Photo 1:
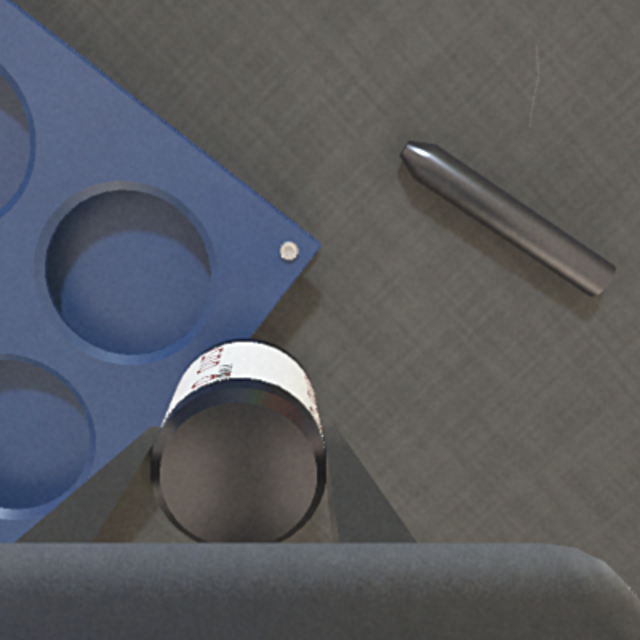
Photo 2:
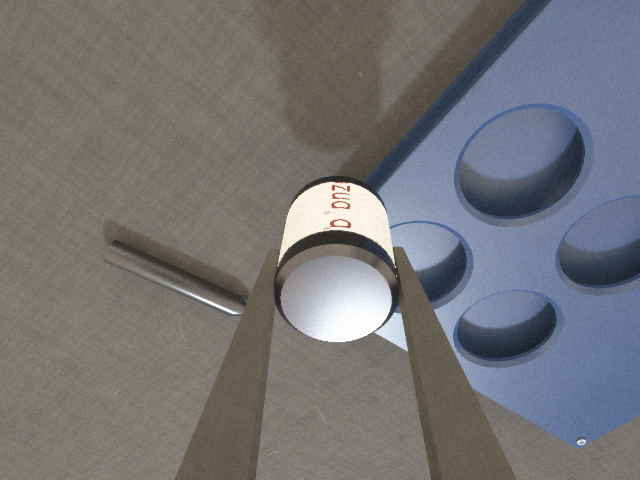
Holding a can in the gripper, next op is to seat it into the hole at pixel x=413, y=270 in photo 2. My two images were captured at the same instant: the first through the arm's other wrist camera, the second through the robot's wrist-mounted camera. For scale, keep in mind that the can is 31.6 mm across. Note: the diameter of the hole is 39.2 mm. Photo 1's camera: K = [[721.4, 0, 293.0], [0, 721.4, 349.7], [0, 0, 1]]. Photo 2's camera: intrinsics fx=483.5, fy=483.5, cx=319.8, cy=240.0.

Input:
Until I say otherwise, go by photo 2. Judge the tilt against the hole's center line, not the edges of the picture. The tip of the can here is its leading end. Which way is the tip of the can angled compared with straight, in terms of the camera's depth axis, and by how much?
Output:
Away from the camera, 2°
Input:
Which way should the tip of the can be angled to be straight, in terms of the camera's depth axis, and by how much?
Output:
Toward the camera, 2°
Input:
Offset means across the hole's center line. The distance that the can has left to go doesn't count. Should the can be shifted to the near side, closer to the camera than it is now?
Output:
No
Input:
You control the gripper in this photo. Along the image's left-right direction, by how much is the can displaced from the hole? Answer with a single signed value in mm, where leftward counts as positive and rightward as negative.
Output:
+23 mm
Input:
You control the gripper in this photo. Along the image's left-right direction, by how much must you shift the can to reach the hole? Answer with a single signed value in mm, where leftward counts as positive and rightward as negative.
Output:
-23 mm
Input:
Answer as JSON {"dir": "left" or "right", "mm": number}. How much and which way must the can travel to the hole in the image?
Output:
{"dir": "right", "mm": 23}
